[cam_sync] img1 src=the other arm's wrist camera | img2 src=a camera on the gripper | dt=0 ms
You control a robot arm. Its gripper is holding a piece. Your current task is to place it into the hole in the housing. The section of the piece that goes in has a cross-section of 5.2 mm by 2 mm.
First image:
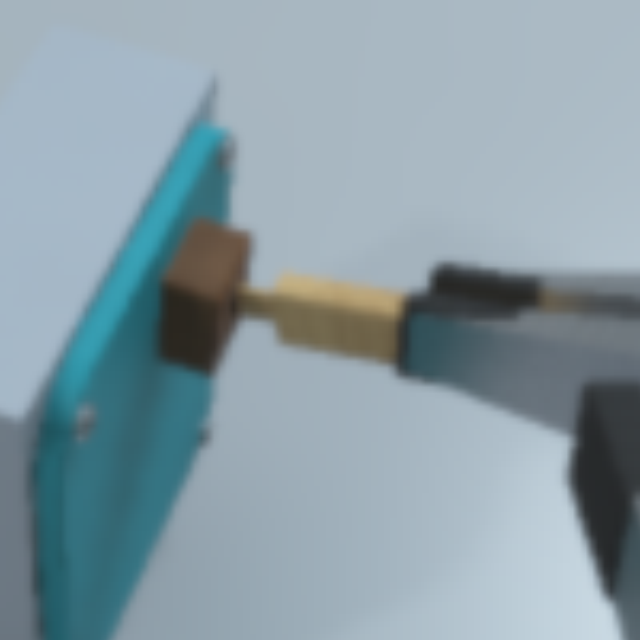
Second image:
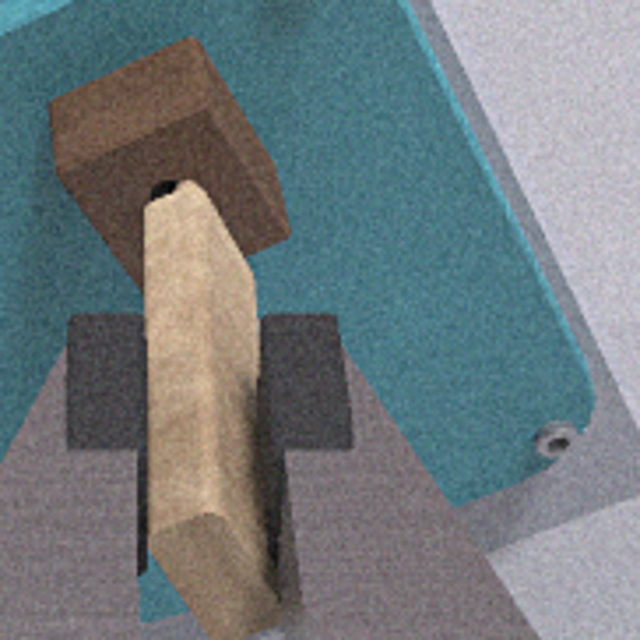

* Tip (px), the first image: x=242, y=301
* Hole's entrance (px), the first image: x=233, y=307
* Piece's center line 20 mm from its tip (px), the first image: x=388, y=327
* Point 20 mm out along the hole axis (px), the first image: x=379, y=353
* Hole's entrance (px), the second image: x=177, y=207
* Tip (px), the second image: x=197, y=207
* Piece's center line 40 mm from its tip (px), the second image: x=216, y=568
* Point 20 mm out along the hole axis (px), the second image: x=212, y=403
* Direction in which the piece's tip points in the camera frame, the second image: [-0.02, -0.58, 0.81]
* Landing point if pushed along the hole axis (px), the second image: x=195, y=201
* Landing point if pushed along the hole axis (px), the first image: x=237, y=299
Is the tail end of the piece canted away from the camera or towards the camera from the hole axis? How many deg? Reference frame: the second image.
Towards, 11°
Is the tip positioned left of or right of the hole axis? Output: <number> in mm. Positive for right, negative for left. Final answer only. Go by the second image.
+2
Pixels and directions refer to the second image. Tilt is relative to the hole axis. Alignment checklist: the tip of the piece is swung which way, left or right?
right
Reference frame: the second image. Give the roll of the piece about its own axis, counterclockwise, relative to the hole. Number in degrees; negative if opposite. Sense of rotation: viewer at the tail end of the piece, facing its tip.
0
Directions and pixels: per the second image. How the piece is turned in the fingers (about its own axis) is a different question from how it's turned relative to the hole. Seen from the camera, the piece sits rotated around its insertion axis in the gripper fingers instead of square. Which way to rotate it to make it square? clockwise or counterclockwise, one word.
clockwise
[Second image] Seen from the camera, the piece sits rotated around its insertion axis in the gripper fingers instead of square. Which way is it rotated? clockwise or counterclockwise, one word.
counterclockwise
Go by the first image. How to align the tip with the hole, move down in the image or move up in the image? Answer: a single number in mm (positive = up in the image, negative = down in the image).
-1
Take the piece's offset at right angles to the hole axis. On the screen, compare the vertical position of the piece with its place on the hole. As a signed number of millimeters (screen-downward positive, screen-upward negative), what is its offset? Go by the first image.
-1 mm
